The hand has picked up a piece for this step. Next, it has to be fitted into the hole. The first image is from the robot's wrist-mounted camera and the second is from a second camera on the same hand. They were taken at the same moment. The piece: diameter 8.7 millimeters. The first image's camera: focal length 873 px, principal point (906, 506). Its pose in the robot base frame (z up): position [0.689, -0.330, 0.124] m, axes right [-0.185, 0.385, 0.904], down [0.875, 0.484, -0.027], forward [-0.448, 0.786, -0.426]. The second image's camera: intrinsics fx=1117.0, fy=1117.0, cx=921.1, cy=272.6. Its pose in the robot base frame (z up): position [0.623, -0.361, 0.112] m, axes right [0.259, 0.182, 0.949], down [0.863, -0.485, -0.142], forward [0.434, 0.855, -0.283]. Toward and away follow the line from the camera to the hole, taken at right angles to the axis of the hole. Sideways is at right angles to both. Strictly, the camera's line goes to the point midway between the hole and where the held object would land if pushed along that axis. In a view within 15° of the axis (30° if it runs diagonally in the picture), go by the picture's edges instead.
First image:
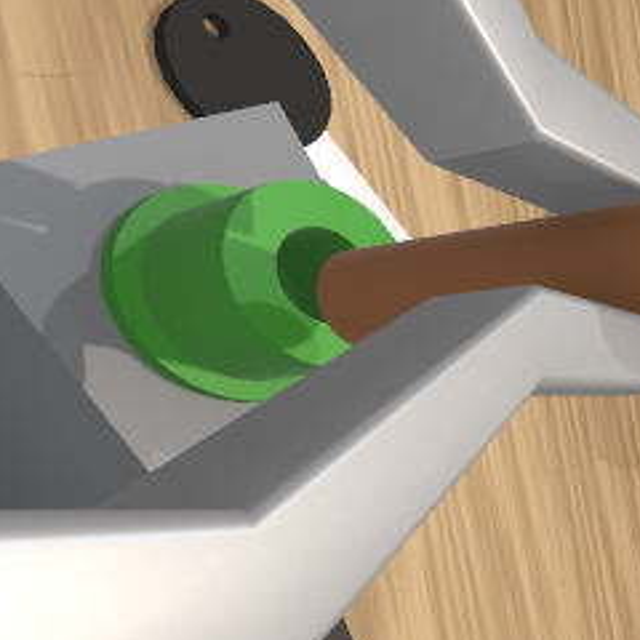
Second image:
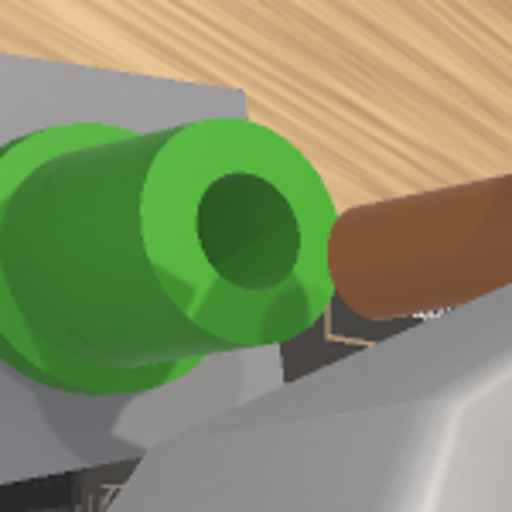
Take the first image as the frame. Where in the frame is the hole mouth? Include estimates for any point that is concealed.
(327, 275)
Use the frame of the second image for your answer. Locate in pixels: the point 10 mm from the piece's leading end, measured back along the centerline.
(480, 241)
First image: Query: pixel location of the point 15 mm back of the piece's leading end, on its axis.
(488, 285)
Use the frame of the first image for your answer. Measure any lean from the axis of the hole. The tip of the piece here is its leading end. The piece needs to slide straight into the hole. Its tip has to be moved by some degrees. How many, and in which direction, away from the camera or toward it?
1.6 degrees, away from the camera.
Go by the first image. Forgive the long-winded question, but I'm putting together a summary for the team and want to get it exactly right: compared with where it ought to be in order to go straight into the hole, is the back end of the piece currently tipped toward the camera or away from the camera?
Away
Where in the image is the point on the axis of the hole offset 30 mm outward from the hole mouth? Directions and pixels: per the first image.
(564, 222)
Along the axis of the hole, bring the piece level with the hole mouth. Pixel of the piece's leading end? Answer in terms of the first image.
(306, 312)
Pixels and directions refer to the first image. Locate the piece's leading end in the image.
(361, 301)
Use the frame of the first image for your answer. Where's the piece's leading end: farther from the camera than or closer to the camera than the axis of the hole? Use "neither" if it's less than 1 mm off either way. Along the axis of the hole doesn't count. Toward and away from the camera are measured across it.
closer
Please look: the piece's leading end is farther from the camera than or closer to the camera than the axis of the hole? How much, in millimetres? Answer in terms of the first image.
3.3 mm closer
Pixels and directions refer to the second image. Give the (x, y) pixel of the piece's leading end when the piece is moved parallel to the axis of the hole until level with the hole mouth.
(281, 279)
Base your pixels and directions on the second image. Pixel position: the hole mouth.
(250, 231)
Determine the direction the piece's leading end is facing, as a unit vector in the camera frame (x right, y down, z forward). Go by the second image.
[-0.96, 0.16, 0.24]
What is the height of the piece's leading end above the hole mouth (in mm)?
7.9
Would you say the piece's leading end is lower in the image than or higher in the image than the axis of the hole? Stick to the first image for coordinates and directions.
lower
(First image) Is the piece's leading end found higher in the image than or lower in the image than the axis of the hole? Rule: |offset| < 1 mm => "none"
lower
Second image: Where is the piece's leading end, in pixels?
(364, 264)
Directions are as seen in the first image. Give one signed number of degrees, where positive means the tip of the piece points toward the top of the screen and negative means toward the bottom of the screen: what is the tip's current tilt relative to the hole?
2.5
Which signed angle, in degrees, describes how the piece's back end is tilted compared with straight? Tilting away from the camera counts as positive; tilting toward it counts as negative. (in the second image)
+2.9°
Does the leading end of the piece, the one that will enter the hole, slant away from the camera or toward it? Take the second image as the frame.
toward
